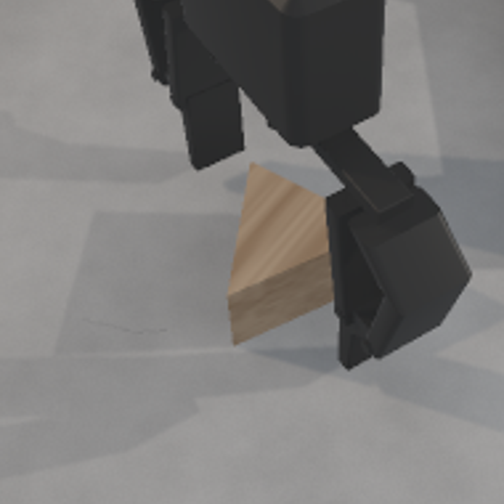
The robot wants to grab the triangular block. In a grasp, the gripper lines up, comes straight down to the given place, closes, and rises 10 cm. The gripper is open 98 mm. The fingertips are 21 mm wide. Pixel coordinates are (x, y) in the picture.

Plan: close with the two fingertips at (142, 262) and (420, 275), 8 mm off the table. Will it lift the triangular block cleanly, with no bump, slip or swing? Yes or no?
Yes
